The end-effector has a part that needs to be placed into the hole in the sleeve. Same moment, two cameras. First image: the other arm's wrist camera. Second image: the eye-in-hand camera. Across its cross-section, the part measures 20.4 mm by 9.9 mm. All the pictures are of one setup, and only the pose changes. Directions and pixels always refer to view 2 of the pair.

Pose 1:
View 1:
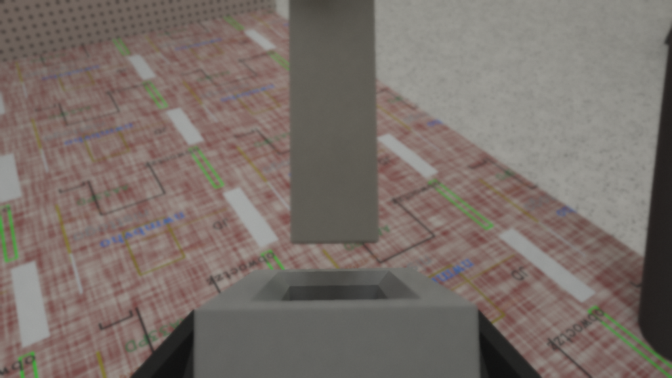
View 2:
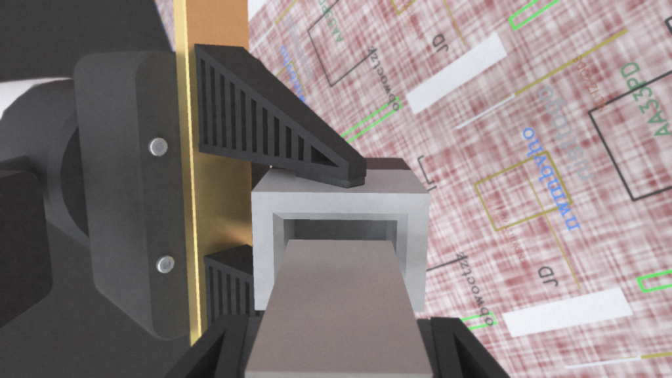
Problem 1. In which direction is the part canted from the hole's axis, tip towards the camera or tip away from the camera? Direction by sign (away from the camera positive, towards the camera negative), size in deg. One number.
0
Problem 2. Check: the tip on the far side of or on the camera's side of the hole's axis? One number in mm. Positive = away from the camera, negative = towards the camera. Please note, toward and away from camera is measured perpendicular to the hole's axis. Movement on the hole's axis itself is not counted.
0.0
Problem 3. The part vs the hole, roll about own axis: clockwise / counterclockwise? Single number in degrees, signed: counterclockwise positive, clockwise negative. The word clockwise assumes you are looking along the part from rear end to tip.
0
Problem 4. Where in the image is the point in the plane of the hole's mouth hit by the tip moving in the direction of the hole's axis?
x=340, y=253
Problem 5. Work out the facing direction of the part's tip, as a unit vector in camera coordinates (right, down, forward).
[0.01, -0.22, 0.98]

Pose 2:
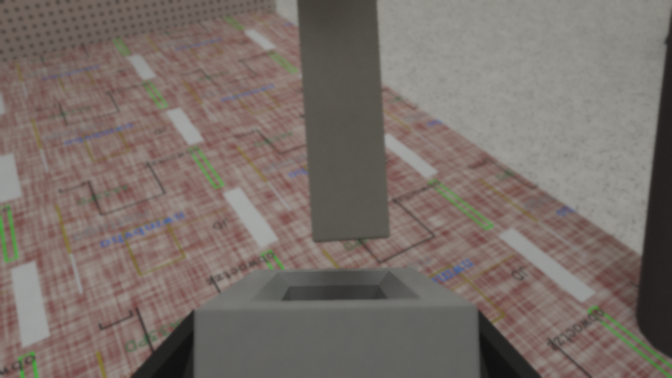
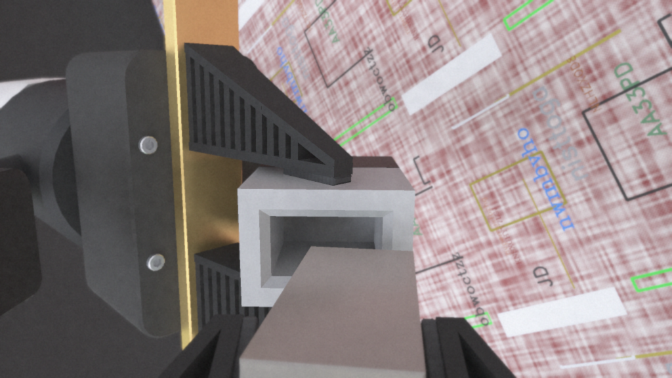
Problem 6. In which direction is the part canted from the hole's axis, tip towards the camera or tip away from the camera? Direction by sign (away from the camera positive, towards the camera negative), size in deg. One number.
+3
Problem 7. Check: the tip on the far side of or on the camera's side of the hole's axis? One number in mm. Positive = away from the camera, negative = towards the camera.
+2.3
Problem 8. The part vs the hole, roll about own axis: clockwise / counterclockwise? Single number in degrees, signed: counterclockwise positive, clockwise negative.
0
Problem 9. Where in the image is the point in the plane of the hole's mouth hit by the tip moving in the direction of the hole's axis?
x=359, y=260
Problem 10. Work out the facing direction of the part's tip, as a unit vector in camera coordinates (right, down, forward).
[0.13, -0.16, 0.98]

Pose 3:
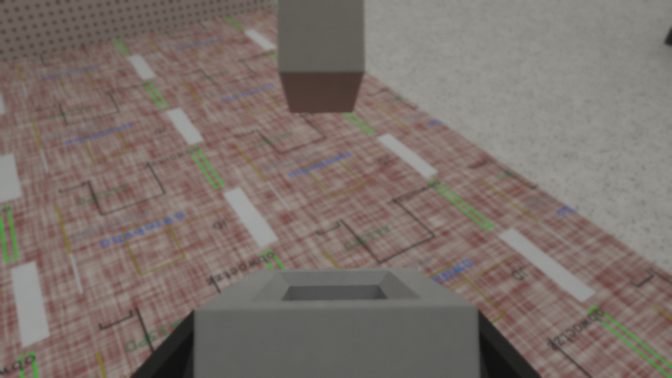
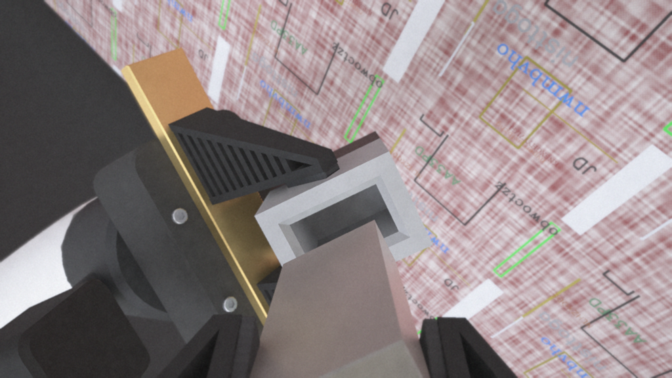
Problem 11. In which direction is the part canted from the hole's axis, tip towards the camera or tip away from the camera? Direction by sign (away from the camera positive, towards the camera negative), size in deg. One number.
0
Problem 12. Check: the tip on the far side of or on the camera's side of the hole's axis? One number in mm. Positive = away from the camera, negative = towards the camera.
-1.0
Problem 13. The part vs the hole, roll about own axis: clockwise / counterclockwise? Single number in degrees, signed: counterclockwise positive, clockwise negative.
+1
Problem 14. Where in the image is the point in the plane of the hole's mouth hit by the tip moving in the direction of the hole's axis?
x=339, y=226
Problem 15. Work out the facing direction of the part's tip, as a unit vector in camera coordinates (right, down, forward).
[0.01, -0.22, 0.98]
